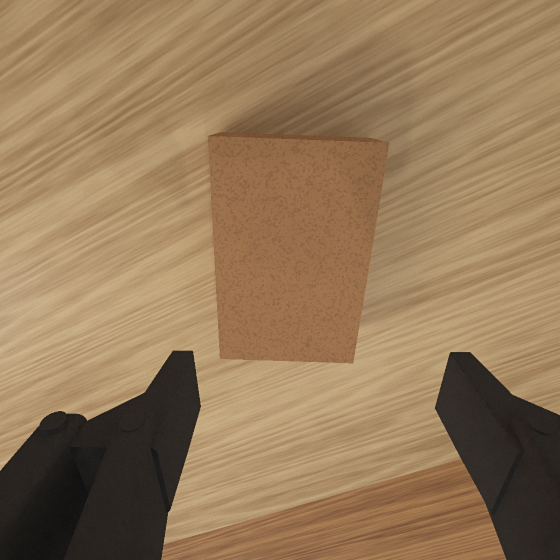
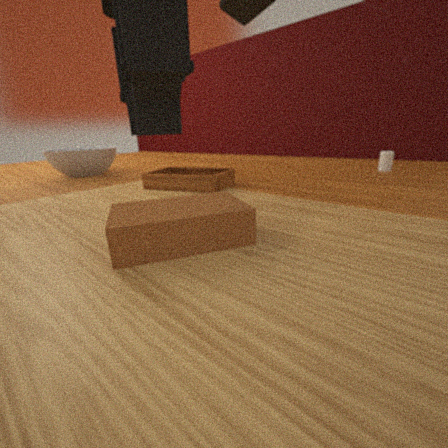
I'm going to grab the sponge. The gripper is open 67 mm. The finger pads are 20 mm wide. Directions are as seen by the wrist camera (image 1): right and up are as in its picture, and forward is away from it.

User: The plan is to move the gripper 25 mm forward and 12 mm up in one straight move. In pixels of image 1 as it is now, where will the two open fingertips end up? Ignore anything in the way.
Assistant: (215, 323) and (408, 324)

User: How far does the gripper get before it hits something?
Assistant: All the way

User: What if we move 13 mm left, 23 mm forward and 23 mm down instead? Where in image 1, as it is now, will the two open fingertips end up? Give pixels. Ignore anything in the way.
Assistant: (175, 428) and (371, 429)

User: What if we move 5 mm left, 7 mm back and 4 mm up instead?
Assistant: (170, 372) and (434, 374)
